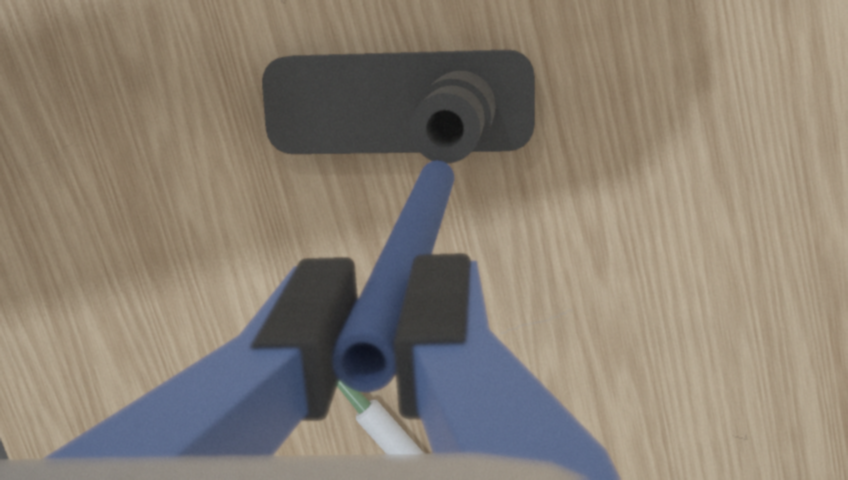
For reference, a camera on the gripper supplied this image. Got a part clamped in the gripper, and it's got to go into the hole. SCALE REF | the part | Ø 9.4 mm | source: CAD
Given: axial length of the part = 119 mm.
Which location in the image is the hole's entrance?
[445, 128]
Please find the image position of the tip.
[437, 177]
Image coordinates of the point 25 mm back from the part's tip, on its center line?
[428, 199]
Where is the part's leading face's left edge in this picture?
[420, 177]
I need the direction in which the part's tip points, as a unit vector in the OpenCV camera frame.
[0.10, -0.29, 0.95]
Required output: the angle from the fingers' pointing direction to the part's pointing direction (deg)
3
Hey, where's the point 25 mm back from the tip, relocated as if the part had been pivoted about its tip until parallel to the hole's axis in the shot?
[426, 197]
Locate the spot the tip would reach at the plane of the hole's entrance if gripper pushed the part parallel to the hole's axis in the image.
[437, 176]
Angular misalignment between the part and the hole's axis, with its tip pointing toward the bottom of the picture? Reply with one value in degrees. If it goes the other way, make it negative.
-1
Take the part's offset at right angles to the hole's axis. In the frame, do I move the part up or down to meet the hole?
up
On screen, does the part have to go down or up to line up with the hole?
Up
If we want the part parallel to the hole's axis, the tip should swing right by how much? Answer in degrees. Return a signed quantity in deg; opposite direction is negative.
1
